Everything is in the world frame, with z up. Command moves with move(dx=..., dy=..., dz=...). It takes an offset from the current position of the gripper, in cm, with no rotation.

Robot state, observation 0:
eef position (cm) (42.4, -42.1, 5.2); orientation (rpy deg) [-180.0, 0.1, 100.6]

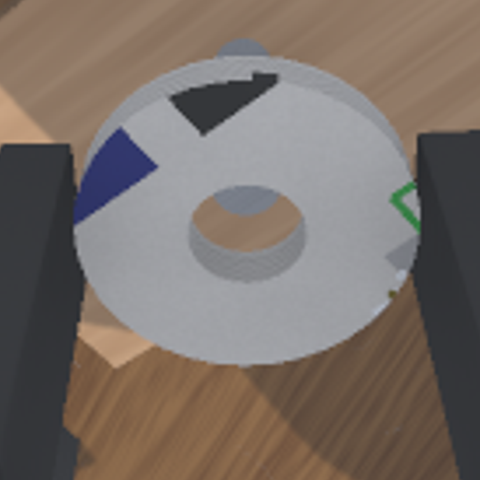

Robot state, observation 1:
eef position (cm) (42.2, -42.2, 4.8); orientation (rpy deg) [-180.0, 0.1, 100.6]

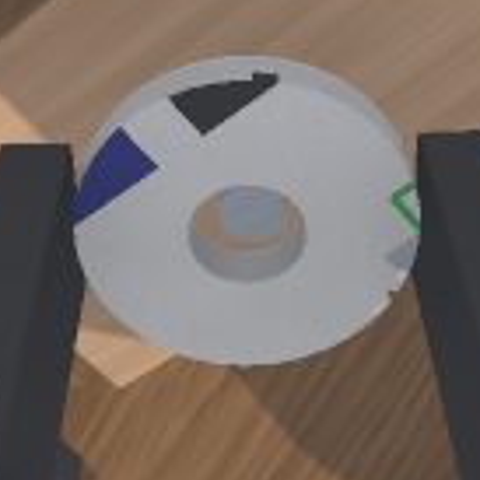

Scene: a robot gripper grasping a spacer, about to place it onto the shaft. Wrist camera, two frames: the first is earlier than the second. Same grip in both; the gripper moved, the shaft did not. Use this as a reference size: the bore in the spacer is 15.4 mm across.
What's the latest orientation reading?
[-180.0, 0.1, 100.6]
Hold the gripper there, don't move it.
move(dx=0.0, dy=0.0, dz=0.0)
